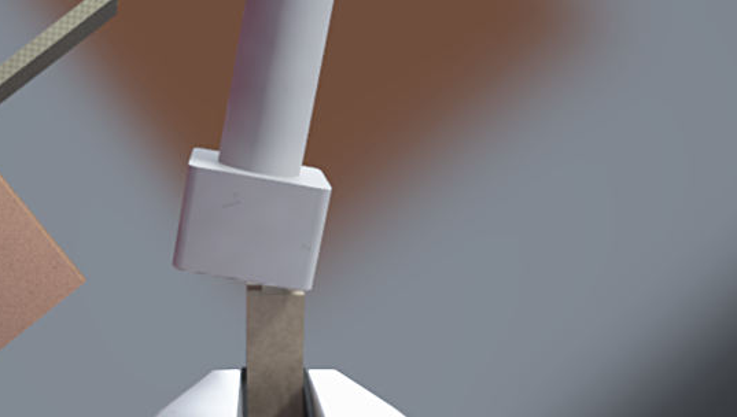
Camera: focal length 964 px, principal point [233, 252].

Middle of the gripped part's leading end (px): [240, 264]
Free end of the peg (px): [274, 287]
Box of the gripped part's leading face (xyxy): [170, 239, 311, 293]
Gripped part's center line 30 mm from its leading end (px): [285, 22]
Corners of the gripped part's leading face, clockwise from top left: [178, 239], [301, 260], [311, 293], [170, 269]
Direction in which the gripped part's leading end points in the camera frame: [-0.17, 0.96, 0.22]
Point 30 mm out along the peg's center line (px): [277, 46]
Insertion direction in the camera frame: [0.00, 0.97, 0.23]
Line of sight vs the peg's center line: 75°

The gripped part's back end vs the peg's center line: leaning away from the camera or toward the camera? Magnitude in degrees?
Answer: 0°

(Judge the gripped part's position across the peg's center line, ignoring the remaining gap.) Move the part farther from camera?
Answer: Yes

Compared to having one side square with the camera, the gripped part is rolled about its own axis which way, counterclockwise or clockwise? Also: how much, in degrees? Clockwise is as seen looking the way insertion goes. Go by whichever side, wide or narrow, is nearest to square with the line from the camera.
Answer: Counterclockwise, 3°

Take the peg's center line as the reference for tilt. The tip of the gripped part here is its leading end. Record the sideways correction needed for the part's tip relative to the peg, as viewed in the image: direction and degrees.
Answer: Right, 10°

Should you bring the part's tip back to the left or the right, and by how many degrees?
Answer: The right, 10°

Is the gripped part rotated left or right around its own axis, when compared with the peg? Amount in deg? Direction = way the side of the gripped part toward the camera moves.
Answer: 0°
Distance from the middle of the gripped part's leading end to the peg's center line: 4.4 mm
